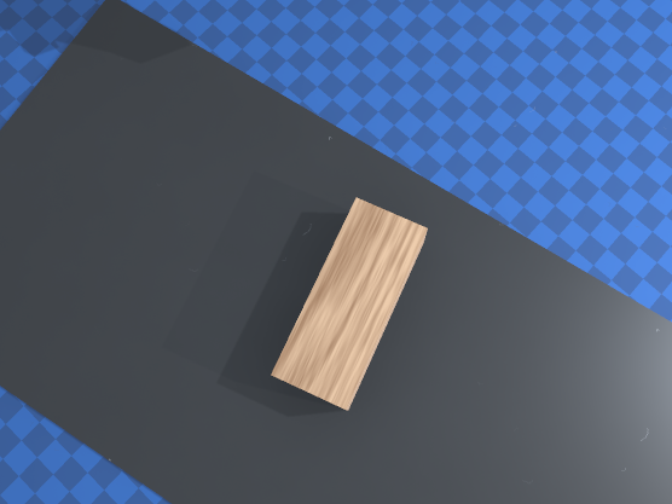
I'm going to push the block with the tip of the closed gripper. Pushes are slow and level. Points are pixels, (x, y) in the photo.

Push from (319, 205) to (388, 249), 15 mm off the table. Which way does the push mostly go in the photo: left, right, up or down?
right

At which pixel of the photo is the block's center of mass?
(352, 304)

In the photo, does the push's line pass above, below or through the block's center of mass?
Above it

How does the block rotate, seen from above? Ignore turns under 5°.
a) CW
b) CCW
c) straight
a
